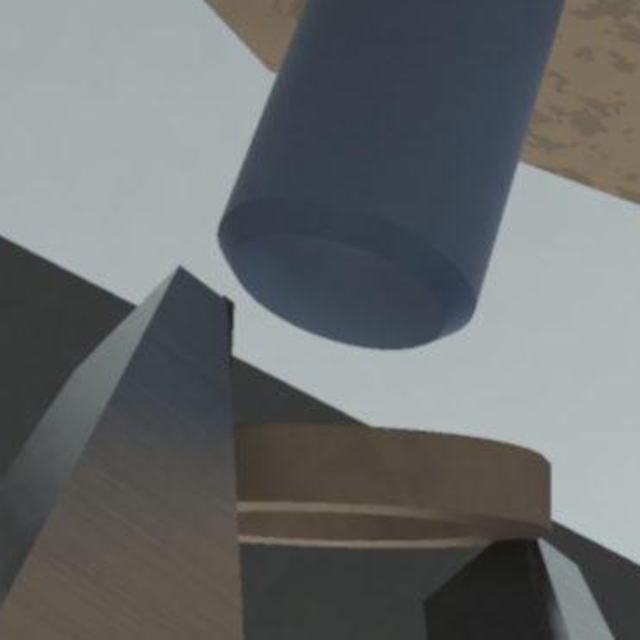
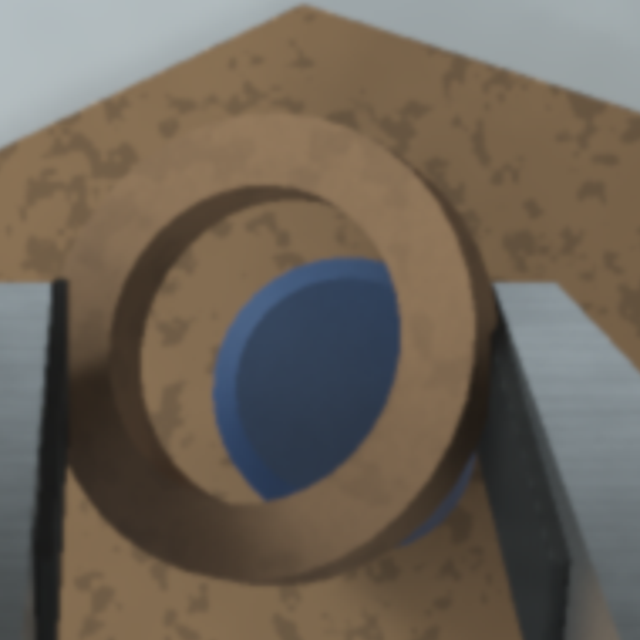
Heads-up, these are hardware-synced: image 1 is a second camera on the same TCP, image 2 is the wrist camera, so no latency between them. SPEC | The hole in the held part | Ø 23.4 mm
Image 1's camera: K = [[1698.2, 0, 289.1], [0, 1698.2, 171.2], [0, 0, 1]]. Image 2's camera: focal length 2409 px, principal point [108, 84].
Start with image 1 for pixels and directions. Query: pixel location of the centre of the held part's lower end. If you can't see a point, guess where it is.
[328, 457]

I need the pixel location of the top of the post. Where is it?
[337, 294]

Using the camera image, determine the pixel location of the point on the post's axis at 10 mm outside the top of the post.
[299, 406]

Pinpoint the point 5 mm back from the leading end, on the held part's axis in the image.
[326, 522]

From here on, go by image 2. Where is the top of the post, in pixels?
[346, 388]

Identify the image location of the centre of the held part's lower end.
[280, 353]

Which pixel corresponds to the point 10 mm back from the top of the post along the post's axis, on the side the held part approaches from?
[342, 373]

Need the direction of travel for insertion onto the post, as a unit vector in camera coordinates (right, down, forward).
[0.13, 0.24, 0.96]

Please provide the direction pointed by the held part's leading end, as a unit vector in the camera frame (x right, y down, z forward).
[0.47, 0.26, 0.85]

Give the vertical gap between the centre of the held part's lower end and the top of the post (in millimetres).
11.9

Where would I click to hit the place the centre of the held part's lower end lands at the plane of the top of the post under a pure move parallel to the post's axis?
[289, 372]

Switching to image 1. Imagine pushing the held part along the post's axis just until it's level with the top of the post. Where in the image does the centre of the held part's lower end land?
[371, 324]

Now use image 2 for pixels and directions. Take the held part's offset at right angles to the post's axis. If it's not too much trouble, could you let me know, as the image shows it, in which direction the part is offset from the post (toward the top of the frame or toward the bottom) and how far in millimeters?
Toward the top of the frame, 1.3 mm

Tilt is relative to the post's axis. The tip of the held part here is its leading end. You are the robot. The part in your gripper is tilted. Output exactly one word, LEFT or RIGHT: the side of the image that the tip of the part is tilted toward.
RIGHT

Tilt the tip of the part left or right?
Left

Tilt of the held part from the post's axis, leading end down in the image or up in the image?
down

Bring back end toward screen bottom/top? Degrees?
Toward screen bottom, 3°
